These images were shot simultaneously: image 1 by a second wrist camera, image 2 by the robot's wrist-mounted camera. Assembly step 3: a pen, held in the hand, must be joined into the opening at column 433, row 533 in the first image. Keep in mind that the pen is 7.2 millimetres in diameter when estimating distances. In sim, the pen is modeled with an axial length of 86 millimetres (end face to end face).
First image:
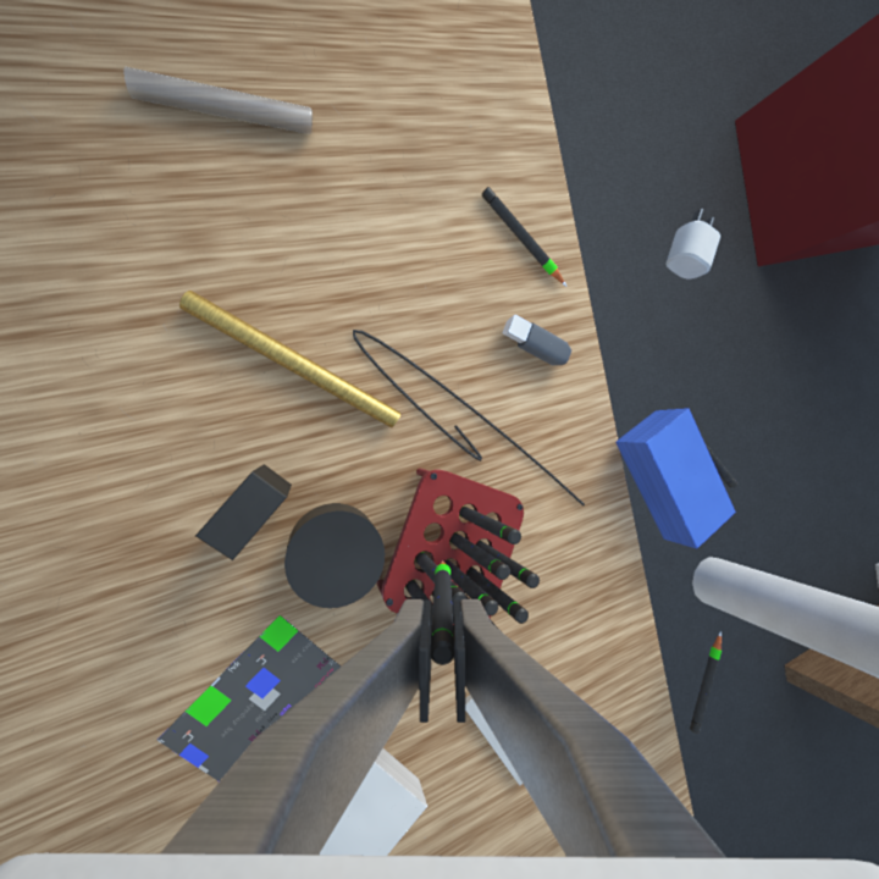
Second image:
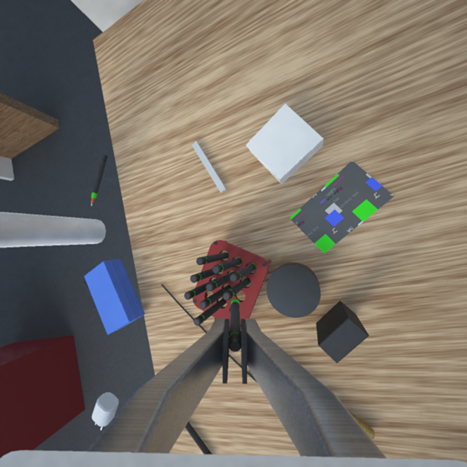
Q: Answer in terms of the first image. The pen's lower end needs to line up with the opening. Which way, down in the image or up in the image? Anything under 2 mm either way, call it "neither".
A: up
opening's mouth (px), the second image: [240, 296]
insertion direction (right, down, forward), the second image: [0.34, 0.00, 0.94]
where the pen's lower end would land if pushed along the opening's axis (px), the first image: [426, 546]
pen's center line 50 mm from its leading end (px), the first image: [442, 602]
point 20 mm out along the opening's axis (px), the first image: [445, 542]
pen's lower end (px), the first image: [442, 561]
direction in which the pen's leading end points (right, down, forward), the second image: [0.02, -0.01, 1.00]

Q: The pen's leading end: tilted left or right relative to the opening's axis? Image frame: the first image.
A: right

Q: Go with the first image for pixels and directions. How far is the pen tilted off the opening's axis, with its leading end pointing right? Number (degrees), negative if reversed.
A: +19.0
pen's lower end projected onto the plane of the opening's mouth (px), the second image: [244, 290]
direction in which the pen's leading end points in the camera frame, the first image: [0.02, -0.01, 1.00]
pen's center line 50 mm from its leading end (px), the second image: [235, 319]
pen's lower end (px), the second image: [235, 297]

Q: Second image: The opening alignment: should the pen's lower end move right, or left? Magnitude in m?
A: left, 0.0046 m

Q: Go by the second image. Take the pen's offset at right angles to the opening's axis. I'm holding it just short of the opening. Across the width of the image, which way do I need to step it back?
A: To the left.

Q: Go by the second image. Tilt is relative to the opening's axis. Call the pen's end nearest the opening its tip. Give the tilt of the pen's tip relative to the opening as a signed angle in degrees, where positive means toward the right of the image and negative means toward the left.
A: -19.0°

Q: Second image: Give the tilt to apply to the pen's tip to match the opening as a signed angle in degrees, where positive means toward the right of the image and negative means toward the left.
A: +19.0°
